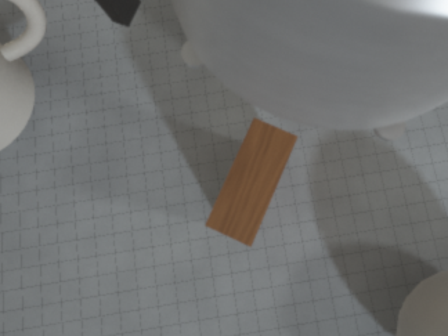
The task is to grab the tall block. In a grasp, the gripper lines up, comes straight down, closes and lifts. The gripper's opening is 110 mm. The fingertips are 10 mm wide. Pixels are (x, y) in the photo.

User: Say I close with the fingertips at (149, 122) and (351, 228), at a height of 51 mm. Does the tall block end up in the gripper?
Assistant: Yes.
